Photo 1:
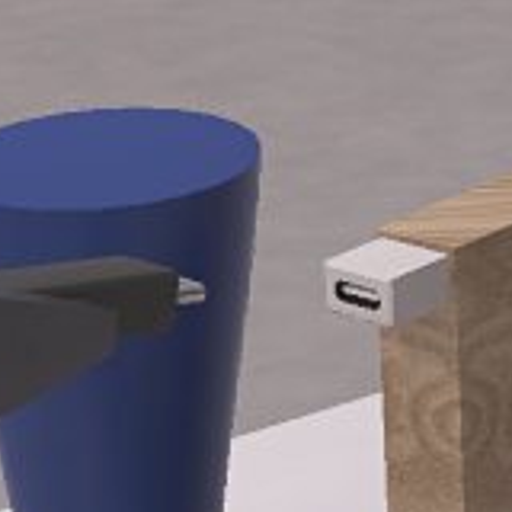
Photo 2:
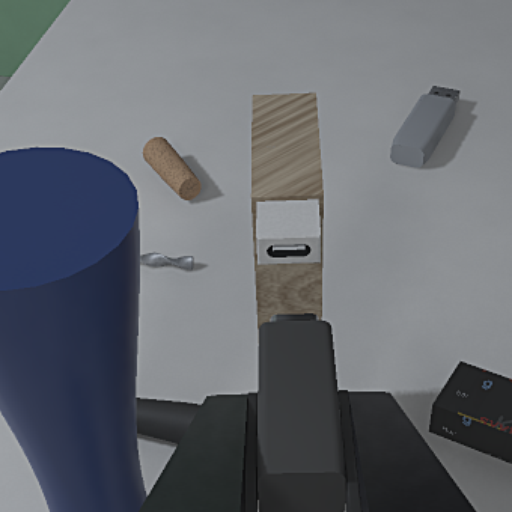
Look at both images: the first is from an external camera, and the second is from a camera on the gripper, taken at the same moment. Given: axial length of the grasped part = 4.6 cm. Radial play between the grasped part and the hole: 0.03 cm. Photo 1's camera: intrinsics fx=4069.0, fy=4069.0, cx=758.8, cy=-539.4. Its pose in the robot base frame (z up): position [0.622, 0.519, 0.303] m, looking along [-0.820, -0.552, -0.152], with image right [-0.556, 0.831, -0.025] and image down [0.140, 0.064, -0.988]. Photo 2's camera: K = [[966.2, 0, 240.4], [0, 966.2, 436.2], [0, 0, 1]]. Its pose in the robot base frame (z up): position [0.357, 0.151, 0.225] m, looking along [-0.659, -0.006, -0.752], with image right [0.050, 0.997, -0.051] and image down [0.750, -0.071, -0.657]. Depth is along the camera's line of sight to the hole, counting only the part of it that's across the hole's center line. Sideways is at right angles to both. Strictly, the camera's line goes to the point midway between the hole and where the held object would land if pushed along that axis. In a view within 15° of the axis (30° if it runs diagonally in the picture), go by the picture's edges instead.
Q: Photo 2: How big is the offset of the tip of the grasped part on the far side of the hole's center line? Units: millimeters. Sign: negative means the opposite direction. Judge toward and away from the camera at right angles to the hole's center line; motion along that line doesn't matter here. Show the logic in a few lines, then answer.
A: Photo 2: tip at (294, 319), hole at (288, 250)
Photo 1: tip at (185, 287), hole at (357, 295)
Let g be the gap along the axis, d the offset away from photo 2's camera, and s the offset to the right in photo 2
s ≈ 0.6 mm
In photo 2 it looks 11.6 mm out along the axis: 0.62 g + 0.79 d = 11.6
In photo 1 it looks -10.0 mm across the axis (down is positive): 0.89 d + 0.46 s = -10.0
Solving: g = 33.4 mm, d = -11.5 mm
=> -11.5
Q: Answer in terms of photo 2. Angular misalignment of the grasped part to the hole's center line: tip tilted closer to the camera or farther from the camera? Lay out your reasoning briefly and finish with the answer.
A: If it were straight, the grasped part would be seen about 42° from end-on
It's seen about 30° from end-on
Its rear end leans 42 - 30 = 12° closer to the camera, so its tip points farther from the camera
=> Farther
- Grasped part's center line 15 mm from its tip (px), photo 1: (103, 298)
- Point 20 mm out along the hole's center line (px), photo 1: (257, 338)
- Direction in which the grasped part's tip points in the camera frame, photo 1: [0.60, 0.07, 0.80]
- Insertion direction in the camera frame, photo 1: [0.61, -0.14, 0.78]
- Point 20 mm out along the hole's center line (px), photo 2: (290, 316)
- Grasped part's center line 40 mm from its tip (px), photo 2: (300, 466)
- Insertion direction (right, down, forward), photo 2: [0.01, -0.75, 0.66]
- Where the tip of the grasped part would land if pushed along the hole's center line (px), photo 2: (290, 203)
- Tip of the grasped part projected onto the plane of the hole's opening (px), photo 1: (356, 217)
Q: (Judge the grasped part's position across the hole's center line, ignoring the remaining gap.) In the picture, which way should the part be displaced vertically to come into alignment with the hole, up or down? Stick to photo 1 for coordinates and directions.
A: Down
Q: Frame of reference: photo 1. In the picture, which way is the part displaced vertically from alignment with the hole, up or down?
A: Up
